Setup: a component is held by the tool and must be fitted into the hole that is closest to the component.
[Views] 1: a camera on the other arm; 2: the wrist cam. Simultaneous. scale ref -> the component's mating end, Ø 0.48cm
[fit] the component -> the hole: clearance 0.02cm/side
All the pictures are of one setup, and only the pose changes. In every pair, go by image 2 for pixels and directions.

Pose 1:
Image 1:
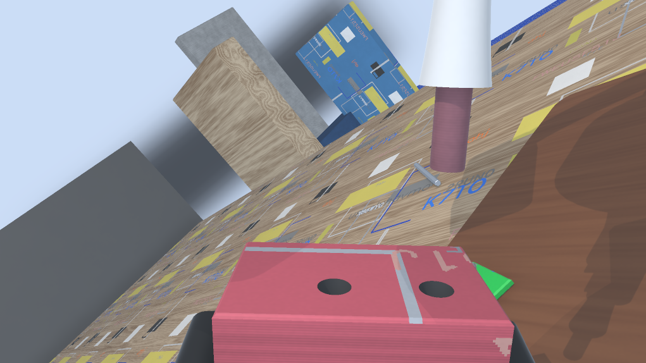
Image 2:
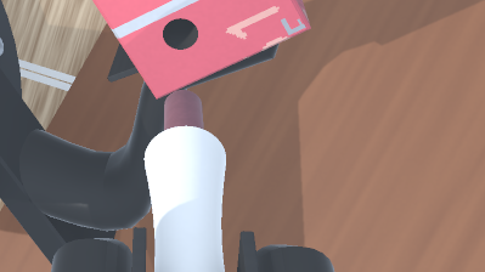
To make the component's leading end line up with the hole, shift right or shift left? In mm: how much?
0 mm

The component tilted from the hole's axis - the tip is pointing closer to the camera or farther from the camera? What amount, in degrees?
0°

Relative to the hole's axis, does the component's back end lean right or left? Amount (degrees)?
0°
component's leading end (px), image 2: (183, 105)
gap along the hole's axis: 19 mm

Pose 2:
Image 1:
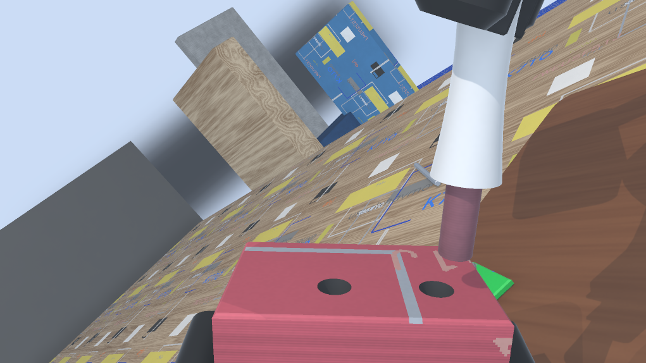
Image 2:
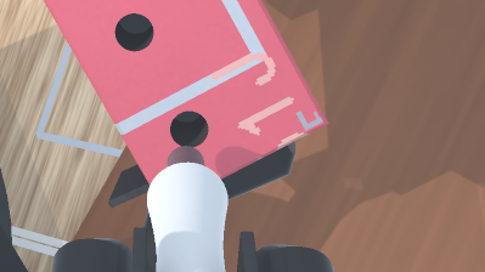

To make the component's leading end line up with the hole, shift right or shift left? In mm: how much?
right, 1 mm

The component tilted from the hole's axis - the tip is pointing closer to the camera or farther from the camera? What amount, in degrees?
closer, 2°

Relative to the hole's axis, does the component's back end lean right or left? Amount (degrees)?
left, 1°
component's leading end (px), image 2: (185, 162)
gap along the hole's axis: 6 mm

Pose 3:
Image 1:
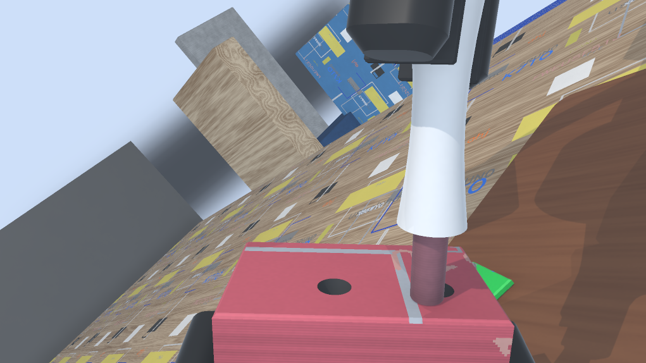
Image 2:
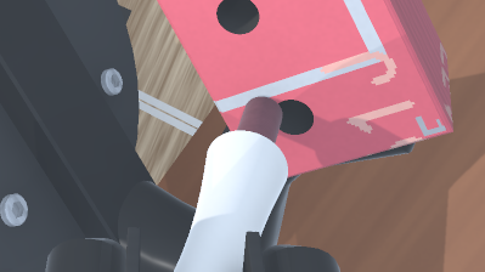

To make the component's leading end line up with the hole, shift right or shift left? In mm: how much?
right, 4 mm

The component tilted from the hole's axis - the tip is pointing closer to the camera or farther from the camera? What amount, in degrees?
0°

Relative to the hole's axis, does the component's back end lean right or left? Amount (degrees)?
left, 2°
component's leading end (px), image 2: (263, 112)
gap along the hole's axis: 0 mm
